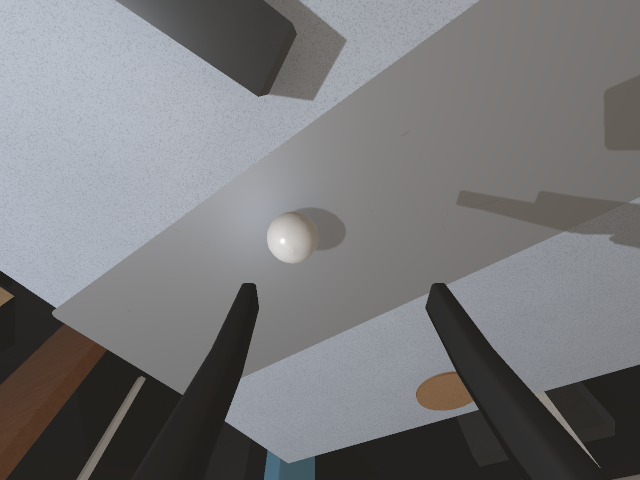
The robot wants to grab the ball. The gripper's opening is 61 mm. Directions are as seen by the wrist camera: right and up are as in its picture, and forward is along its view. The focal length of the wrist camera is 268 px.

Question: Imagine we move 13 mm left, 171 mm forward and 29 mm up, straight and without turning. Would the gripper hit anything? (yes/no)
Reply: yes

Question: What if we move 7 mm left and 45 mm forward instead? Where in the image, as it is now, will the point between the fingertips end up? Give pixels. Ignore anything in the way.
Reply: (323, 278)

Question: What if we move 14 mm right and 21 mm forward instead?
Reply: (372, 286)

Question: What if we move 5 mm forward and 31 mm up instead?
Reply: (342, 211)

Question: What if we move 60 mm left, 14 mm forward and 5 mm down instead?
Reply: (193, 303)

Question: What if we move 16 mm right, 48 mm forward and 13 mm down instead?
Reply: (364, 302)

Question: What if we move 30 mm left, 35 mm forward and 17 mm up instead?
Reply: (274, 246)

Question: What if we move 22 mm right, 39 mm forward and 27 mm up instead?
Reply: (380, 226)

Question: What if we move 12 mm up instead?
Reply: (344, 262)
